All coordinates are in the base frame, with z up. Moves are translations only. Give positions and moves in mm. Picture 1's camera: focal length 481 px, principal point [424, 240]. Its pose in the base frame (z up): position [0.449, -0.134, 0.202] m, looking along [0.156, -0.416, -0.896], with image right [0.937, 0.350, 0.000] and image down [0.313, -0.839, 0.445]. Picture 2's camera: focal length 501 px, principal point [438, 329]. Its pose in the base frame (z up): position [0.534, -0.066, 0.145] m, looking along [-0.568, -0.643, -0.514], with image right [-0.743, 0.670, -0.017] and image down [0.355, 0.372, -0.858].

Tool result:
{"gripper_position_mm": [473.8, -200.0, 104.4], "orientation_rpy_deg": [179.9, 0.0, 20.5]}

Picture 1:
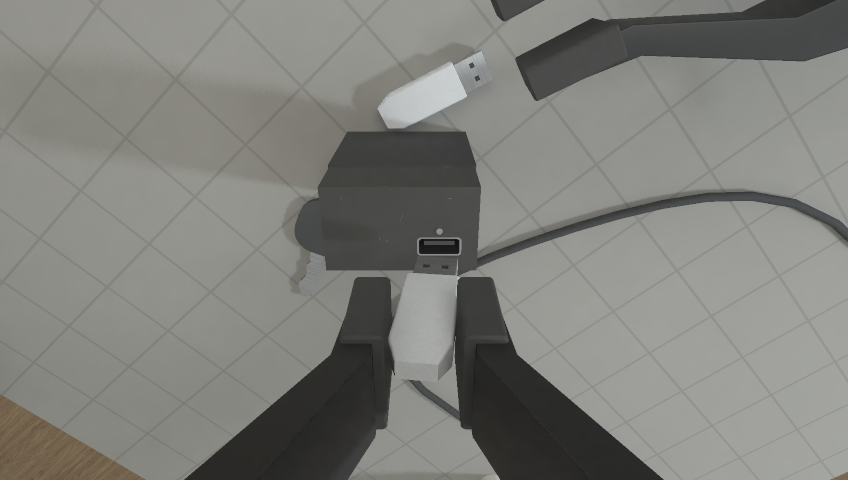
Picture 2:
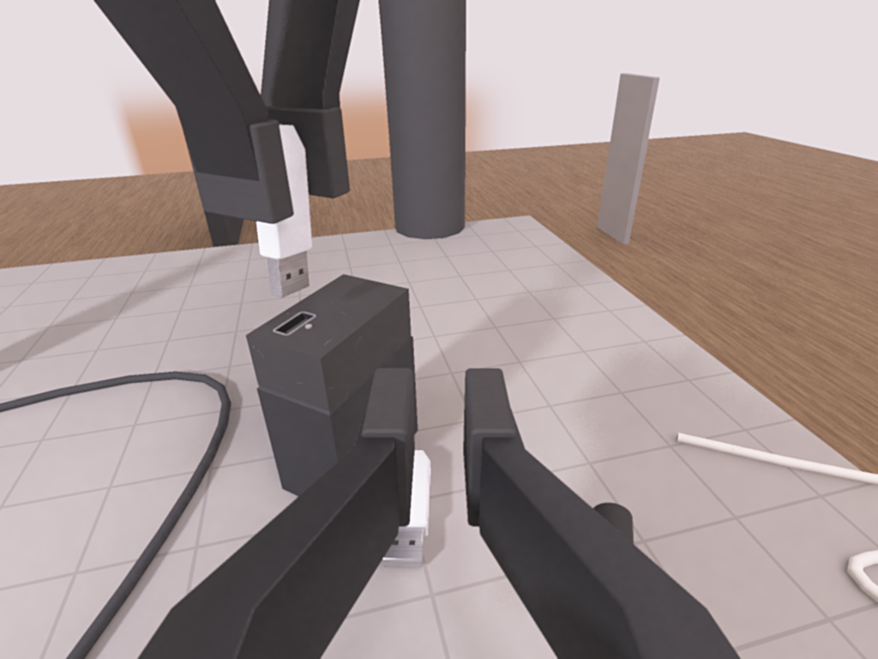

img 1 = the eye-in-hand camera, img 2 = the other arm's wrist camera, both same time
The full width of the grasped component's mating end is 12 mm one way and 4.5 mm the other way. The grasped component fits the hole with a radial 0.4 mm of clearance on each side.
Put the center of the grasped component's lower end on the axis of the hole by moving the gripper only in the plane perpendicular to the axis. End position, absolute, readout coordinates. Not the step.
[474.5, -199.7, 104.4]
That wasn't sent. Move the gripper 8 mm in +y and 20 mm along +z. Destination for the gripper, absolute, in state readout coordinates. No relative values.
[473.8, -192.0, 124.4]
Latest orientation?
[179.9, 0.0, 20.5]
